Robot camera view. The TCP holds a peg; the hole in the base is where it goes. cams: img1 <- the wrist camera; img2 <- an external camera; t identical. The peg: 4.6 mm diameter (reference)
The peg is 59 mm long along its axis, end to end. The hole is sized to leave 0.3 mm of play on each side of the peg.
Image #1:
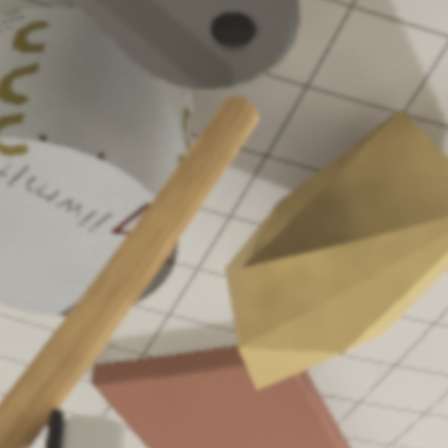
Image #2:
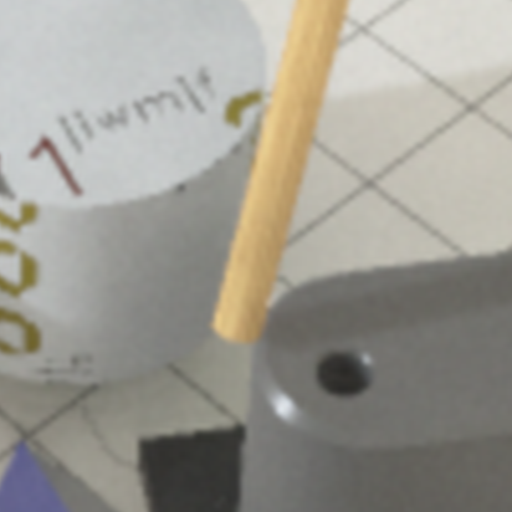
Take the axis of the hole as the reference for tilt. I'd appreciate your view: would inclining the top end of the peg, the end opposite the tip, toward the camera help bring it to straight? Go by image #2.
Yes

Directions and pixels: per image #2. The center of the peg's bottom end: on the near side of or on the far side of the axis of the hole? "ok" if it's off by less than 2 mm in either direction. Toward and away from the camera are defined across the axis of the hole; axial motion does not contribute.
far side

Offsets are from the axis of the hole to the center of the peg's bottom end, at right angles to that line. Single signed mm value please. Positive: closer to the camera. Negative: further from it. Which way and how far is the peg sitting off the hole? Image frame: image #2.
-2.6

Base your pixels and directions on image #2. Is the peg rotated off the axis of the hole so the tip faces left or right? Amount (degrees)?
left, 8.3 deg
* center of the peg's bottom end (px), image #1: (240, 111)
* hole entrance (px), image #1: (233, 31)
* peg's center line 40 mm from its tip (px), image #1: (59, 366)
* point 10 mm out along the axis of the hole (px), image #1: (229, 91)
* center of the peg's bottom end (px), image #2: (237, 329)
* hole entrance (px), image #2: (344, 372)
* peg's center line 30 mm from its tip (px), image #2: (310, 49)
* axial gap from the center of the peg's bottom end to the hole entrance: 1.6 mm
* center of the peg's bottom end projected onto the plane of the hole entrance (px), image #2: (236, 339)
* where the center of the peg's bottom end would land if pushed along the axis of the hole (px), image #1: (240, 102)
